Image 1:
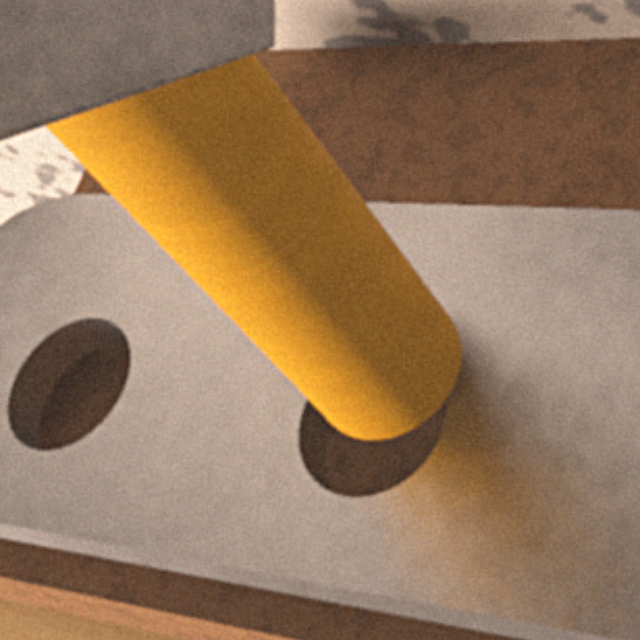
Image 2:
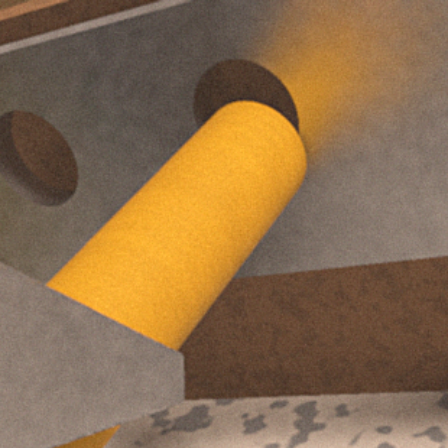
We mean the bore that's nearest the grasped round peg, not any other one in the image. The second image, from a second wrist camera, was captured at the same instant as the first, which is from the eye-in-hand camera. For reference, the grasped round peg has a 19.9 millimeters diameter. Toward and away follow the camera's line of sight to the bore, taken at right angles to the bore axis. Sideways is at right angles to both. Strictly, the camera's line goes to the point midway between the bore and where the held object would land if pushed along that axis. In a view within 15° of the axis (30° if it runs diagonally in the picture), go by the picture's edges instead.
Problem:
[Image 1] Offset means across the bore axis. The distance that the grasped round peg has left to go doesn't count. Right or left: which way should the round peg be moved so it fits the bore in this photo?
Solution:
left
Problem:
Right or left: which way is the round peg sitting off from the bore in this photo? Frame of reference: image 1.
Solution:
right
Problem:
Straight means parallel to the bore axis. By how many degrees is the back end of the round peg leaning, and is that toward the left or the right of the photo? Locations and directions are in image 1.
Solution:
2°, toward the right.
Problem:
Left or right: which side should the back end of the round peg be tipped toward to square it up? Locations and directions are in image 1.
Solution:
Left
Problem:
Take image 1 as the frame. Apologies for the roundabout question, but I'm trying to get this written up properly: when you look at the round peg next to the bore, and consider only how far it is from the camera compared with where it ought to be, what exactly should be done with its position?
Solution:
Move it closer to the camera
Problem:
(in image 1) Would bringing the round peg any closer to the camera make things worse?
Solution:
No
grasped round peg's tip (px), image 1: [388, 366]
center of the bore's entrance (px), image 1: [371, 417]
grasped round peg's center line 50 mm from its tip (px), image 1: [189, 131]
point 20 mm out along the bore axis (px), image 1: [297, 343]
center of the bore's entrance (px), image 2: [245, 117]
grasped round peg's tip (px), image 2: [254, 155]
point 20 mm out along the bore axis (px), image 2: [195, 165]
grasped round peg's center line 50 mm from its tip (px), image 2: [121, 309]
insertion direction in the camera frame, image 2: [0.37, -0.62, 0.69]
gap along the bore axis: 0.4 mm
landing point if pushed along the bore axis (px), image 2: [255, 154]
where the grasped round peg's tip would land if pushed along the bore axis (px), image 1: [390, 368]
